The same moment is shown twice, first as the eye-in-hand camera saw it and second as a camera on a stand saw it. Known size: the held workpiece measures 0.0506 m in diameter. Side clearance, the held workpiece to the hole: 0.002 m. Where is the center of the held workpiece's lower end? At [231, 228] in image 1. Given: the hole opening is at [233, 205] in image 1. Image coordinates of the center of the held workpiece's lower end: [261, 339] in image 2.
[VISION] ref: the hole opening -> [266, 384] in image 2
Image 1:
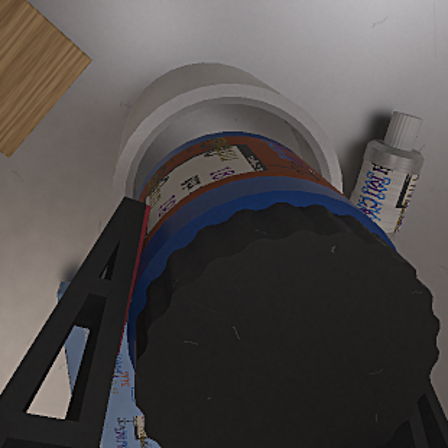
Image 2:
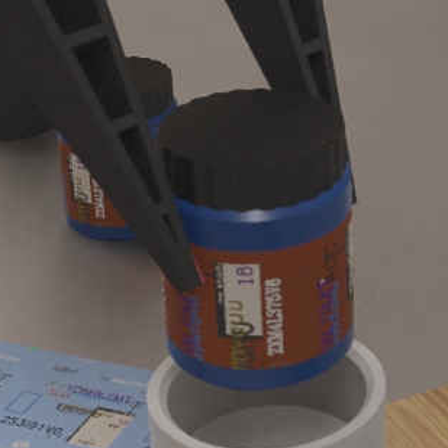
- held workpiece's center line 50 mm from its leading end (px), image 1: [276, 328]
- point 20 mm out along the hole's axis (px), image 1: [244, 232]
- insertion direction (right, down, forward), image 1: [-0.24, -0.45, 0.86]
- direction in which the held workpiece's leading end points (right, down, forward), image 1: [-0.26, -0.43, 0.86]
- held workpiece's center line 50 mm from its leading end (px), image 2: [253, 174]
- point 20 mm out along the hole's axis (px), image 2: [262, 321]
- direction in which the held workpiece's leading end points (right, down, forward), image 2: [0.02, 0.93, 0.36]
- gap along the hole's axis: 1.25 cm
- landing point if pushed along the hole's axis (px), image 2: [263, 379]
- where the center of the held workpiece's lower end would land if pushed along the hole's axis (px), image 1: [225, 212]
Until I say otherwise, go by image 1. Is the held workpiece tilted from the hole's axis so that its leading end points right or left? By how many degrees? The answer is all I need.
left, 1°
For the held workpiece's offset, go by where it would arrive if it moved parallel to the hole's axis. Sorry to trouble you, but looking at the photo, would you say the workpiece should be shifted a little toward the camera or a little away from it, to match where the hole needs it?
toward
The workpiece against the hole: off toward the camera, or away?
away
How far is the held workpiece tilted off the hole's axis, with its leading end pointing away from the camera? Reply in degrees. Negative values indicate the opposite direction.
1
